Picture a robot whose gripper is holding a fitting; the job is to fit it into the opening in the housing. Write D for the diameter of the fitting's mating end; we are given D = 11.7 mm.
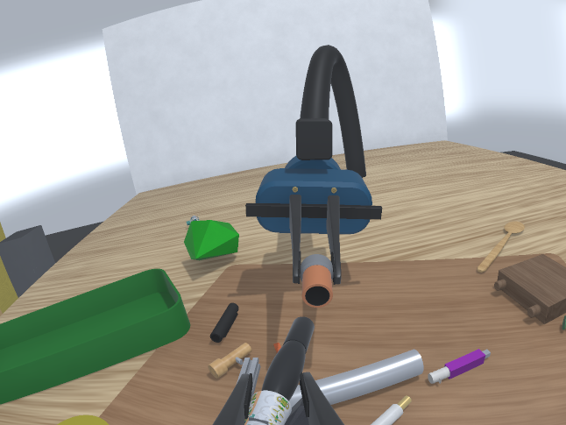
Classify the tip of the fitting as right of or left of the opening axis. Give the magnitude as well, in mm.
left, 7 mm
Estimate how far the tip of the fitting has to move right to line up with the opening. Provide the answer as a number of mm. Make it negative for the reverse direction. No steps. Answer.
7
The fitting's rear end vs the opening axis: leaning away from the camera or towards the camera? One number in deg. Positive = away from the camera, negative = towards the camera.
-8
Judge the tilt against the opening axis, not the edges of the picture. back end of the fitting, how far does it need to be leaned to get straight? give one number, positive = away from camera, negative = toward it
+8°
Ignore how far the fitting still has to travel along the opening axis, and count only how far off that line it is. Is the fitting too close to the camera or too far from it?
Too far
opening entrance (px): (317, 296)
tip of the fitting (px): (303, 325)
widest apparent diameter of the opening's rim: 24 px
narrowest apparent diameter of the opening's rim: 19 px
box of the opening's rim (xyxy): [305, 286, 329, 305]
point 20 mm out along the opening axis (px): (318, 319)
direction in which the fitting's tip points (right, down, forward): [0.29, -0.30, 0.91]
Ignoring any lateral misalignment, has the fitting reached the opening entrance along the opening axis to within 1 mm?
no
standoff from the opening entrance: 18 mm
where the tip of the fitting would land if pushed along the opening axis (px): (304, 304)
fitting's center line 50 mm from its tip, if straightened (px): (300, 402)
